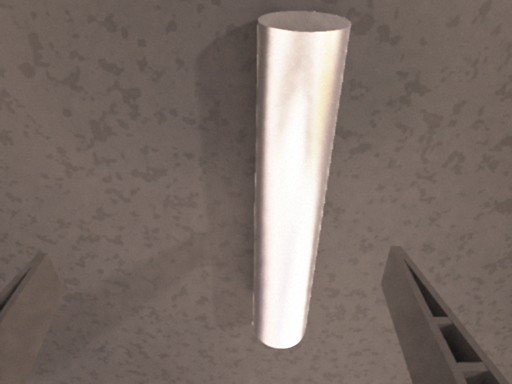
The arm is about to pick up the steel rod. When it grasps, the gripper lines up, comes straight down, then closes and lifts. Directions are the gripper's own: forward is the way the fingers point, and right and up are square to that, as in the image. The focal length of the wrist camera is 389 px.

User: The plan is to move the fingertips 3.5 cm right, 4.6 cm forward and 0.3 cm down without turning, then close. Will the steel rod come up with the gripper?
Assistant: Yes
